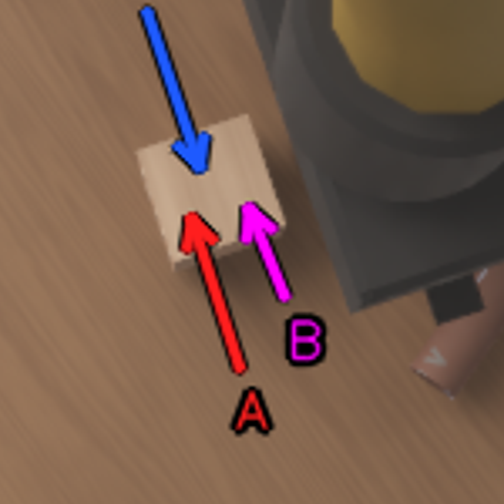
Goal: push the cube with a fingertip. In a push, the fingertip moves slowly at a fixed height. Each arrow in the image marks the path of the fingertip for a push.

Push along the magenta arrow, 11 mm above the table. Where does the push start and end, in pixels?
From (284, 296) to (249, 208)

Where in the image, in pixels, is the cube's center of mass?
(210, 195)

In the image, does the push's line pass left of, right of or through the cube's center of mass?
Right of it

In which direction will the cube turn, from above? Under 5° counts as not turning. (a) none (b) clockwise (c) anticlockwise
c
